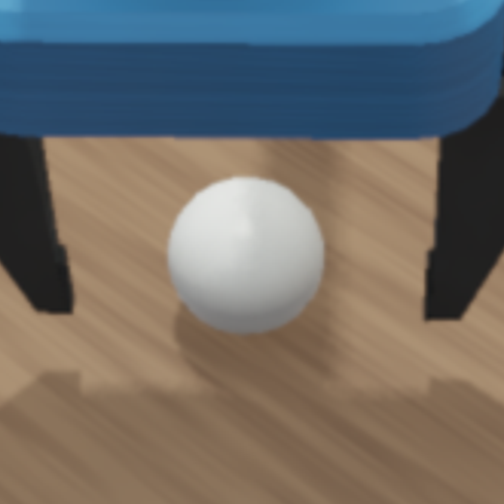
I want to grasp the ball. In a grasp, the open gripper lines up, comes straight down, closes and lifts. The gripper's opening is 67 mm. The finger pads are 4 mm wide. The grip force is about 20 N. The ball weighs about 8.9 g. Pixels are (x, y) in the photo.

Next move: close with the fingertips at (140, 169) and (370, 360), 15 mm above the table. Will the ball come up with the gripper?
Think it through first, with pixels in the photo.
Way in: clear.
The fingers overlap it by 15 mm from their tips.
Width at the pads: 29 mm
Once gripped, the pads press on it head-on.
Weight: about 8.9 g
Center of mass: (246, 256), 0 mm horizontally from the middle of where it's gripped
The pads can hold that.
Answer: Yes
